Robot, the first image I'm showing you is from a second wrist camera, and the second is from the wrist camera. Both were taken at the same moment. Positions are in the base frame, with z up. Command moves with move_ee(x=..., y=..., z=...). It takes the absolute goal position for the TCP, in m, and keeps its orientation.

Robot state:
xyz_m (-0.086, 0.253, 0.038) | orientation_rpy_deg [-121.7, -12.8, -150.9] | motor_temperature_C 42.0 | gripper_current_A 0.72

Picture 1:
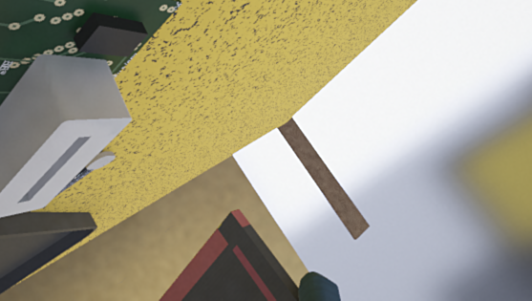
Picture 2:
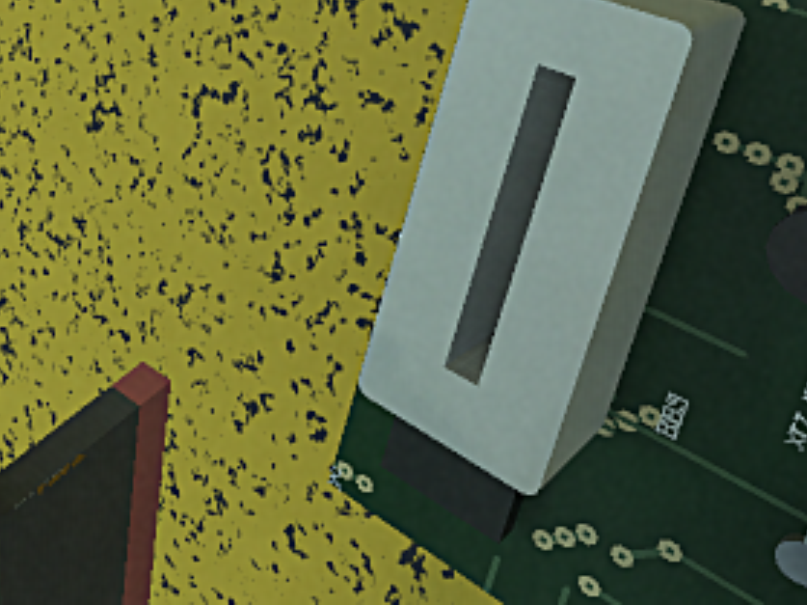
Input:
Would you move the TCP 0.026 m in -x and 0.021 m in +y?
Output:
move_ee(x=-0.112, y=0.274, z=0.038)
